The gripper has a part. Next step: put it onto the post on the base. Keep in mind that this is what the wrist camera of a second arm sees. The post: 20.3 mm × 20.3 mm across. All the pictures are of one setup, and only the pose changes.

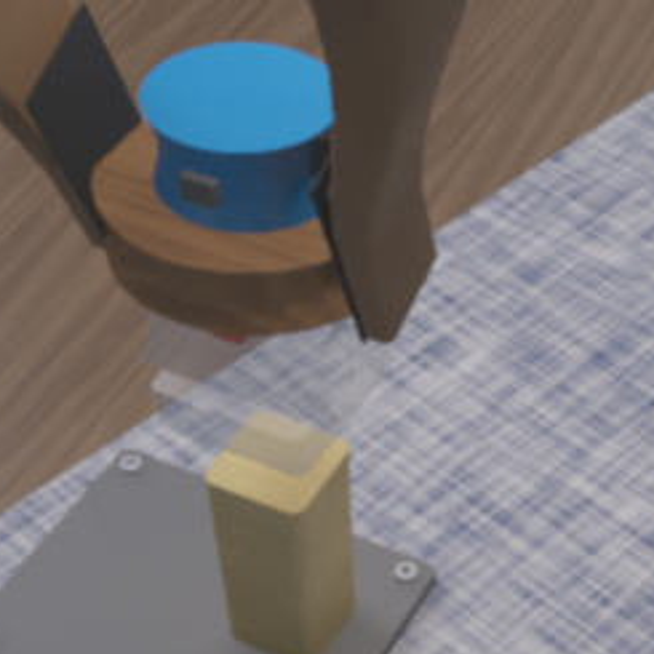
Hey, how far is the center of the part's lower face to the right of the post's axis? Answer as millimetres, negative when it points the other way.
0.0

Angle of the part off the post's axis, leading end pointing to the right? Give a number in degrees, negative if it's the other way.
0

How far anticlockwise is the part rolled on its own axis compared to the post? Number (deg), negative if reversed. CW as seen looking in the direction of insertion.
0

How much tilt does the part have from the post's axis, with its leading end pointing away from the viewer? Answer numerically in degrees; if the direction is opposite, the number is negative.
0

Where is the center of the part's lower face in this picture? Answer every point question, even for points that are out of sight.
(271, 399)

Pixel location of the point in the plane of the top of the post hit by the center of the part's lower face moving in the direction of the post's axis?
(277, 461)

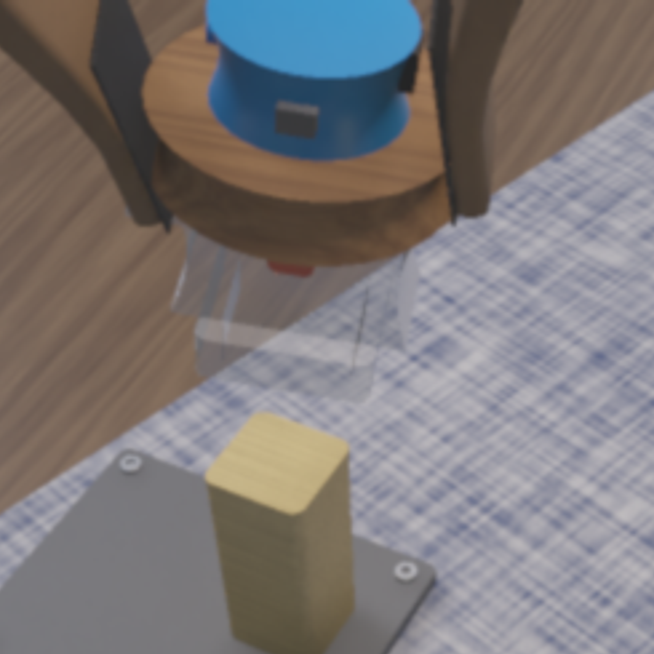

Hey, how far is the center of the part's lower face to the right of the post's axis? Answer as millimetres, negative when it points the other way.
5.1

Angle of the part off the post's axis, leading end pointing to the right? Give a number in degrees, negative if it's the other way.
-6

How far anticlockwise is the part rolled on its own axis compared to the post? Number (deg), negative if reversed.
20

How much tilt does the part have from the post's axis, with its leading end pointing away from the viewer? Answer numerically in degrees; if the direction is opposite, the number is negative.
4

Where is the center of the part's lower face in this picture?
(295, 330)

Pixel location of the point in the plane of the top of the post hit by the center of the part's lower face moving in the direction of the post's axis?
(303, 430)

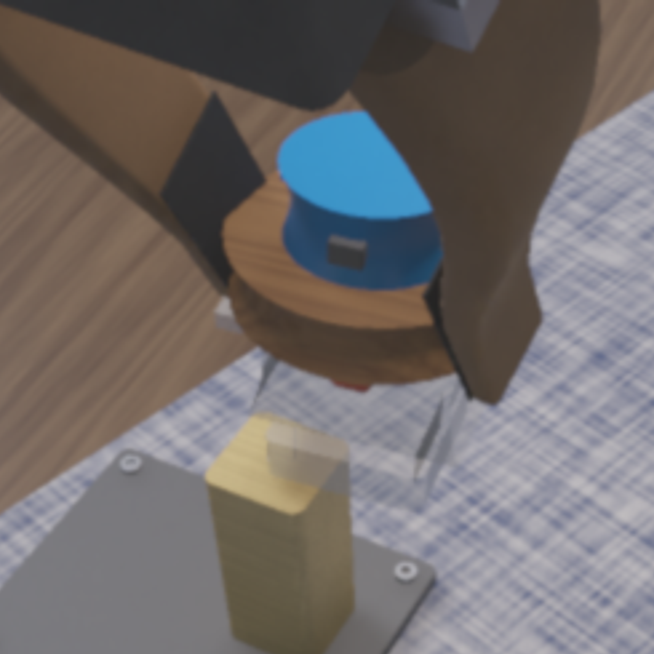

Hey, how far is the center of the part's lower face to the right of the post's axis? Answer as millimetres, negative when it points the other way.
16.7

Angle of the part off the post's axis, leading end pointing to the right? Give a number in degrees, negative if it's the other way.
-2

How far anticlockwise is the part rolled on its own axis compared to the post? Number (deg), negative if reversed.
9

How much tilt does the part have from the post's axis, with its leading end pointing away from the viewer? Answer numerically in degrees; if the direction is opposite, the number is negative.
0

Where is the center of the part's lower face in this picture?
(369, 440)

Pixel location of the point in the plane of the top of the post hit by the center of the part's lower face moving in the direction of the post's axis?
(369, 447)

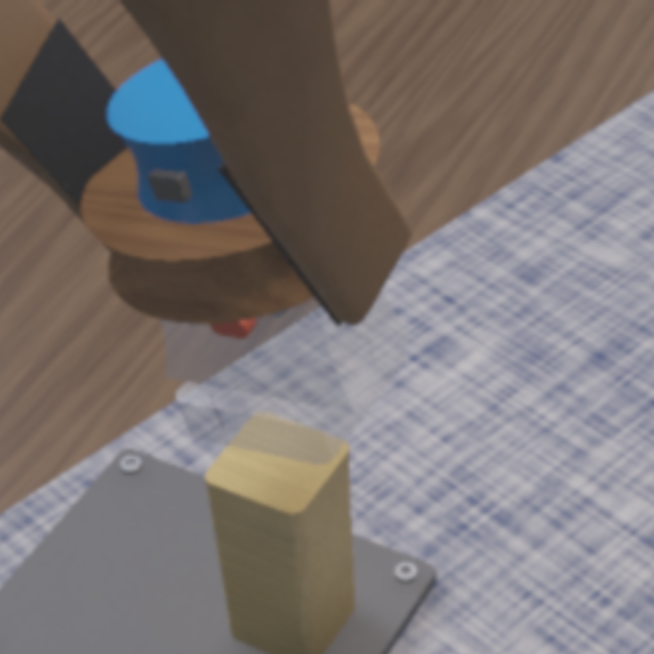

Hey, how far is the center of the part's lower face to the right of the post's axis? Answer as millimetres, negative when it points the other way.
4.7

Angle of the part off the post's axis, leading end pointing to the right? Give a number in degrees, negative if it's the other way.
11

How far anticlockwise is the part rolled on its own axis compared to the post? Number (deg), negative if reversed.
-1

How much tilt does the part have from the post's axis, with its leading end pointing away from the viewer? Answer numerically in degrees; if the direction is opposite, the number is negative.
-5

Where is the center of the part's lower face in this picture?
(298, 396)

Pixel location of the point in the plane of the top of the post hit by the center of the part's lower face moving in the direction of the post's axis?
(303, 456)

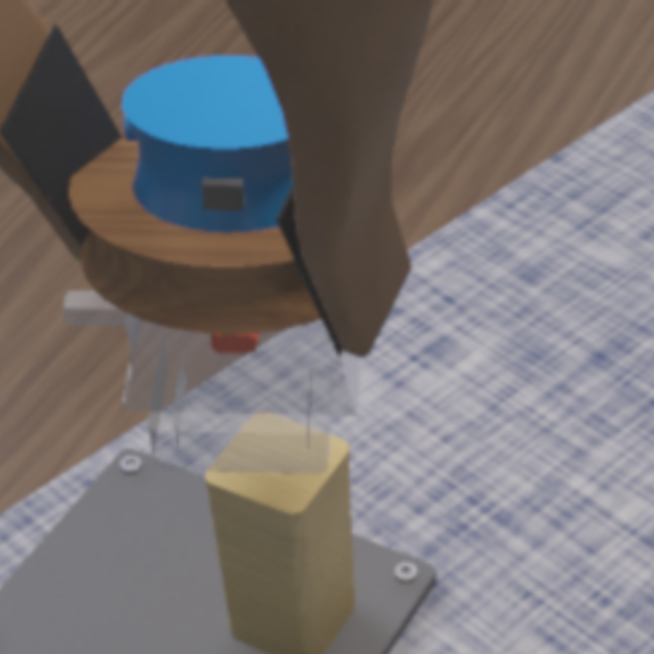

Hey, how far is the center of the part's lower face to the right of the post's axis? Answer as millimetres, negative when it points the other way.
-4.7

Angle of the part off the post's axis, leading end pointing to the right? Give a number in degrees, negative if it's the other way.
-3

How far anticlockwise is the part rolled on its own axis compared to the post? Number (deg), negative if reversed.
28

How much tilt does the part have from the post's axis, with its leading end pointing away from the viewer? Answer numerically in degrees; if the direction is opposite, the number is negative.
-4

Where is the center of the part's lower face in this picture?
(245, 417)

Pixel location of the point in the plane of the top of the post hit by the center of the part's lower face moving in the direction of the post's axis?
(252, 474)

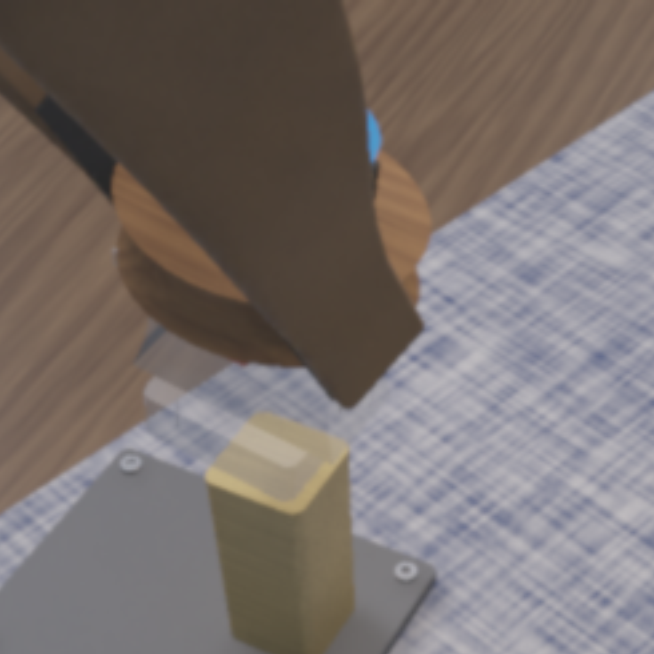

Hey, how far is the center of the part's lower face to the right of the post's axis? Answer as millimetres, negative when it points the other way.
-2.2

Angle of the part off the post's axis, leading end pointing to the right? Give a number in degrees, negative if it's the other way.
-7

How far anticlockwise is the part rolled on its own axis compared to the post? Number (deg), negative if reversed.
-1

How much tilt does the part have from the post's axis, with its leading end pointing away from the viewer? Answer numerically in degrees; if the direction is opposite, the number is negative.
3

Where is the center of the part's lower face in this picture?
(260, 416)

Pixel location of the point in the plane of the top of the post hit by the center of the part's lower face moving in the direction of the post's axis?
(266, 474)

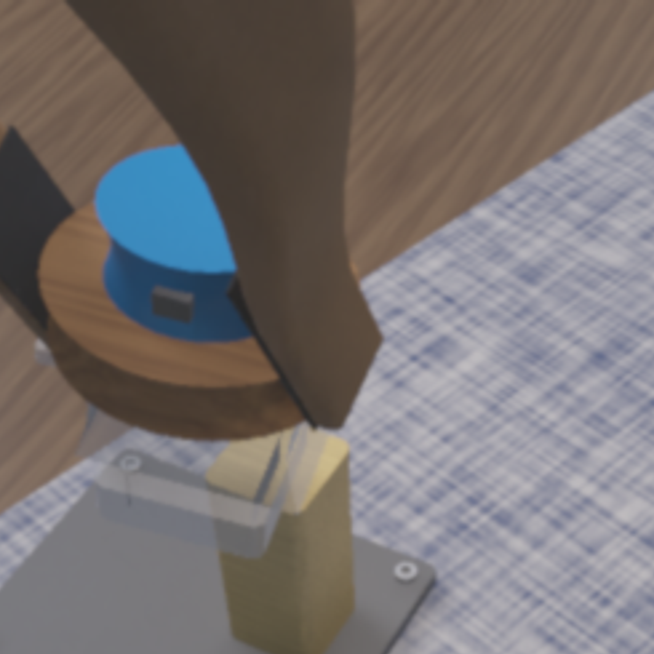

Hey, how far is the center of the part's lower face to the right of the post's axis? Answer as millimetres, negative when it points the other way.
-13.1

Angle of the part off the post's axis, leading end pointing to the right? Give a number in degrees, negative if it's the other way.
-6

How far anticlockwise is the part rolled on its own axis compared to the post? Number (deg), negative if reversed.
14

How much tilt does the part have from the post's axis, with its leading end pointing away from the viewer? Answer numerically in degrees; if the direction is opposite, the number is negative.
3

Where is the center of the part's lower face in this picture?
(204, 478)

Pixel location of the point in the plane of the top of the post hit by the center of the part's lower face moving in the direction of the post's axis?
(209, 506)
